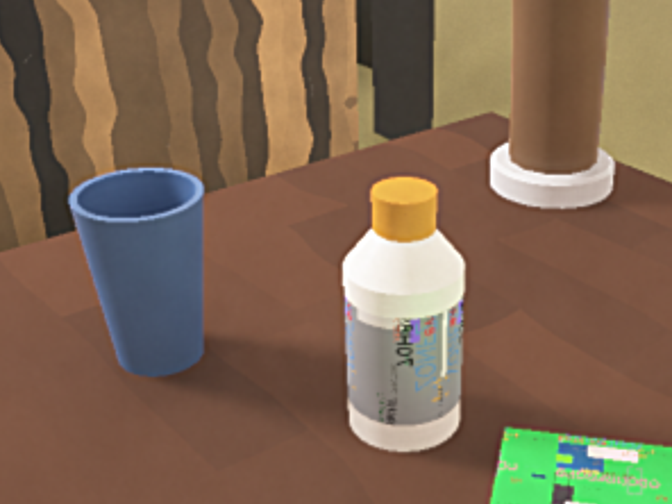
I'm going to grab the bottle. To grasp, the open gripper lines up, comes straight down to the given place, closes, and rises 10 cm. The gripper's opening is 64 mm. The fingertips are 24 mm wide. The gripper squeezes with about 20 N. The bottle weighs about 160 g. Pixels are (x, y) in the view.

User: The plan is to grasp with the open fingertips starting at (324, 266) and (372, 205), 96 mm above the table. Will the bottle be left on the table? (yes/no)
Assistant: yes
